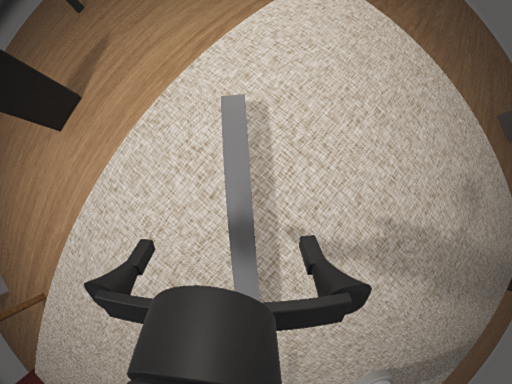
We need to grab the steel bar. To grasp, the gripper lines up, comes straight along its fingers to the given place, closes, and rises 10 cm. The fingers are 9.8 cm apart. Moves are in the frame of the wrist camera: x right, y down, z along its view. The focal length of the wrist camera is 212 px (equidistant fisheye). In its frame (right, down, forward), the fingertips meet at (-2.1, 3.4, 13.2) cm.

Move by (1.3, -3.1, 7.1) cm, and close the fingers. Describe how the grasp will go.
It's held firmly, and lifts cleanly.
